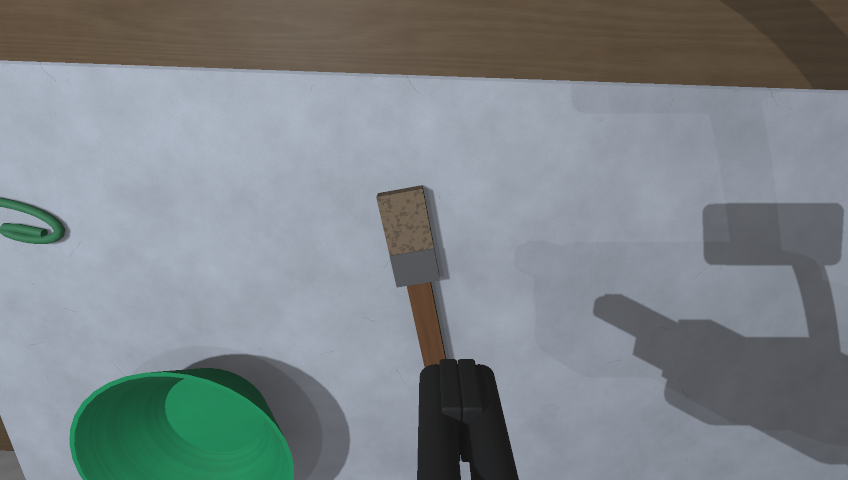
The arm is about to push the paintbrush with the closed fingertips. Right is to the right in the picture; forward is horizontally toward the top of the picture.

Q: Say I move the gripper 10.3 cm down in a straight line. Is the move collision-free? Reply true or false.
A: true
